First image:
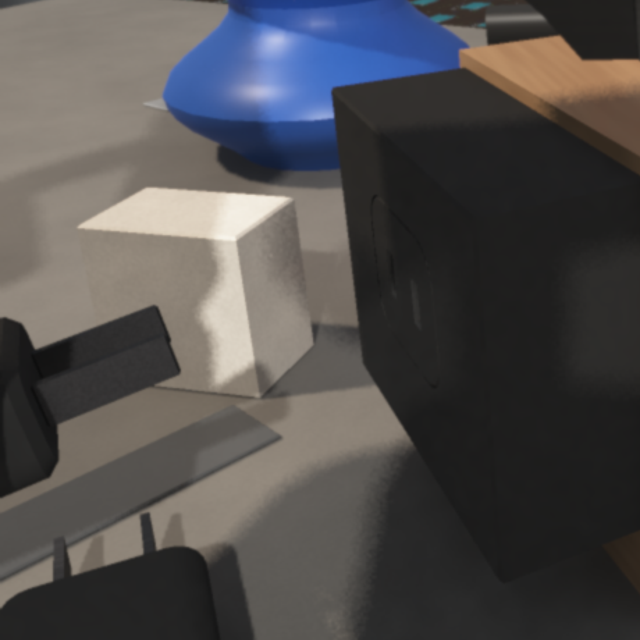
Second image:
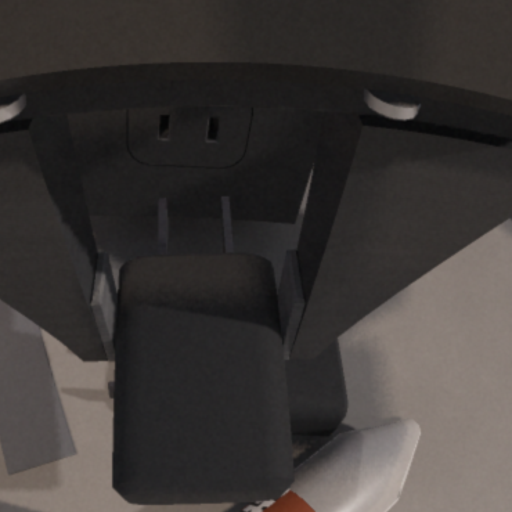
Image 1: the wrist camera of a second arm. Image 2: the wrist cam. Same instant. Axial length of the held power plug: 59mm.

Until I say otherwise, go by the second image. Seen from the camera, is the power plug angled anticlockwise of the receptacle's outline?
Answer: Yes
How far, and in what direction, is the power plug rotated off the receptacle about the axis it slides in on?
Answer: 6 degrees counterclockwise
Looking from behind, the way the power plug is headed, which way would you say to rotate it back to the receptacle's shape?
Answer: Clockwise.
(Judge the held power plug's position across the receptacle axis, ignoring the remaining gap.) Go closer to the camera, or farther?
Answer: Farther.
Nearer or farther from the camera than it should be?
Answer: nearer
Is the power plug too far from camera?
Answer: No
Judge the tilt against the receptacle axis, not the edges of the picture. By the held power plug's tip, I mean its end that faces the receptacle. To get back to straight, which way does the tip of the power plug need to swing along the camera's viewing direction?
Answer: Away from the camera
